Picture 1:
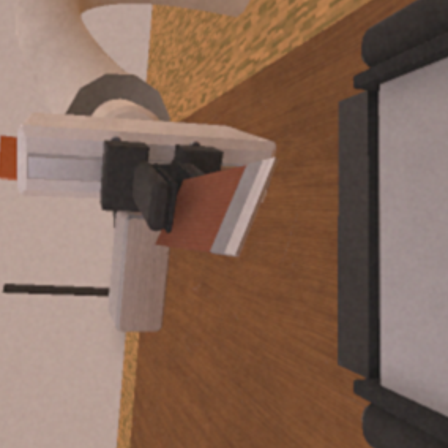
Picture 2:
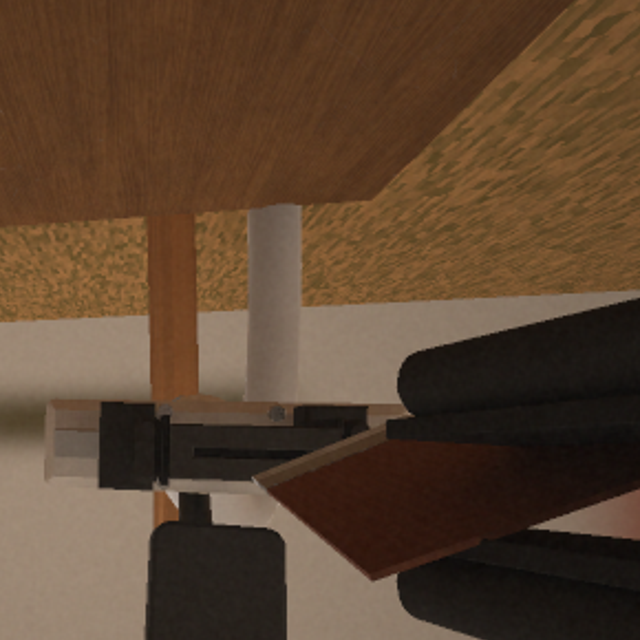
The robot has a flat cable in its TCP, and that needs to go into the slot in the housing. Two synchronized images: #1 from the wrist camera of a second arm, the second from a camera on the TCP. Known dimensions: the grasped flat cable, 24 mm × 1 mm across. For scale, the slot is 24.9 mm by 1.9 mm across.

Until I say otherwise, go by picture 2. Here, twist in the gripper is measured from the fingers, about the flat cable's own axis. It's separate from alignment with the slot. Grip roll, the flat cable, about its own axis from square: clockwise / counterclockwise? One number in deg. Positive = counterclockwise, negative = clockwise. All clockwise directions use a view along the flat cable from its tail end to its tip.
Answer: 25

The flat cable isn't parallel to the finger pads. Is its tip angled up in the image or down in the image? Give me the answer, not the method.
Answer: Up

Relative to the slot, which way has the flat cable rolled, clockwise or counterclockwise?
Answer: Counterclockwise

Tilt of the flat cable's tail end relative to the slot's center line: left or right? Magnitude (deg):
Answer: 0 degrees

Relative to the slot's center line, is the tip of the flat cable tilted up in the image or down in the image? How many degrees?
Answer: Up, 5 degrees

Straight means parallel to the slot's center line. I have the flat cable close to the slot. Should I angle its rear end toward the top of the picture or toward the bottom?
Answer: Top

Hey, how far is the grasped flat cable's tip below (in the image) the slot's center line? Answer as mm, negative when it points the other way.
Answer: -1.7

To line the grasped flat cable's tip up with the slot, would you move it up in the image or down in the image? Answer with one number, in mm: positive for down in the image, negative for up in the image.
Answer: 1.7

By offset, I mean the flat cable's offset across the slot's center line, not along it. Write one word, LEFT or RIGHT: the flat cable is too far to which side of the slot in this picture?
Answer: RIGHT

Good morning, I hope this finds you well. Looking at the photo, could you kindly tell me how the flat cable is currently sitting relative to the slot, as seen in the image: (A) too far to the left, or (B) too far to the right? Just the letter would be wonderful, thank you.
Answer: B
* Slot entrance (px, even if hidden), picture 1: (372, 232)
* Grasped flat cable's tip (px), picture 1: (257, 205)
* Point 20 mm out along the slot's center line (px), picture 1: (279, 229)
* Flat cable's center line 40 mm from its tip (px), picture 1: (176, 211)
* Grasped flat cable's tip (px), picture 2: (328, 449)
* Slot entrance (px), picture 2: (253, 453)
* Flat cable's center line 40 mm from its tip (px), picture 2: (502, 504)
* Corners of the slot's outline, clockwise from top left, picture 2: (193, 447), (315, 451), (315, 459), (193, 456)
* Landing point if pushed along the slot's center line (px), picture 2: (279, 445)
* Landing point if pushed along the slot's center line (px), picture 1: (382, 195)
